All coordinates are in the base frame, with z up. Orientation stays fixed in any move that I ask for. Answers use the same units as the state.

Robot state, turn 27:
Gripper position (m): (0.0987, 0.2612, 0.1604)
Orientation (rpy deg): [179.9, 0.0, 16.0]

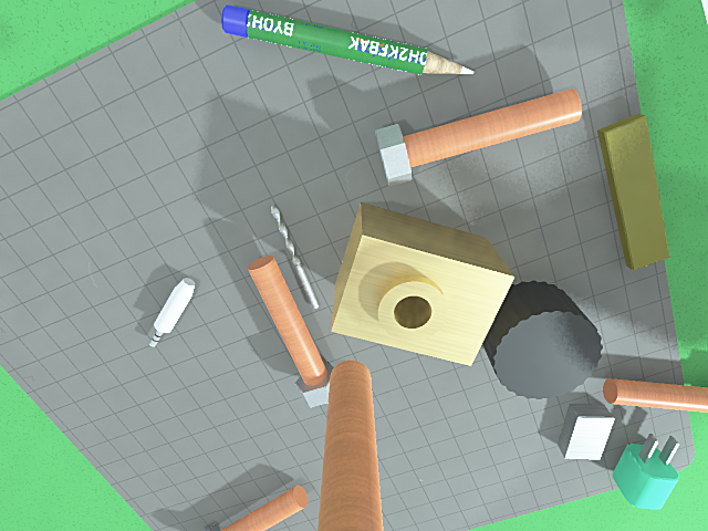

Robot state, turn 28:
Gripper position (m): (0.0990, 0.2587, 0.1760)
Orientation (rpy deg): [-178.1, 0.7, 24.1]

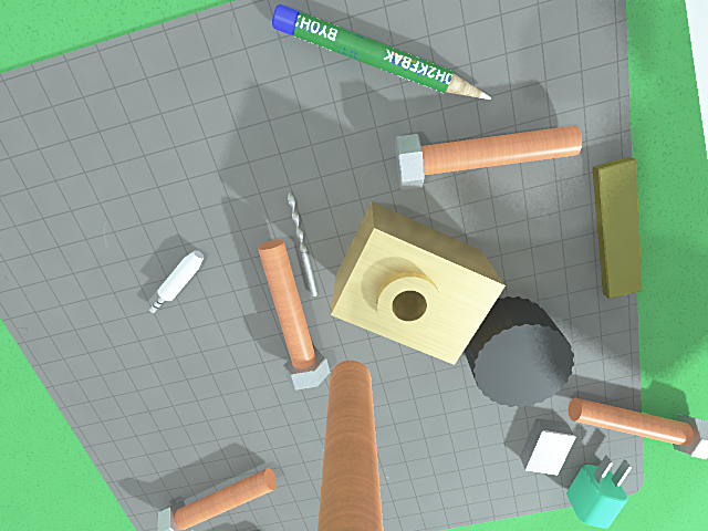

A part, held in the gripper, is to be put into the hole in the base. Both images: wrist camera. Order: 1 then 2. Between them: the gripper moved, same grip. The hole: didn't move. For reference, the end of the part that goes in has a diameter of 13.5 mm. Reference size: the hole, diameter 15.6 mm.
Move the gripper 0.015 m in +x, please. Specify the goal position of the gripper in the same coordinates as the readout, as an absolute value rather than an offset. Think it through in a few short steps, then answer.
Now at (0.0990, 0.2587, 0.1760)
Move by (0.0150, 0.0000, 0.0000)
x: 0.0990 + 0.0150 = 0.1140
y: 0.2587 + 0.0000 = 0.2587
z: 0.1760 + 0.0000 = 0.1760
Answer: (0.1140, 0.2587, 0.1760)
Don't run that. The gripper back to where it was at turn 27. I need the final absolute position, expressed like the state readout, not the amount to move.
(0.0987, 0.2612, 0.1604)
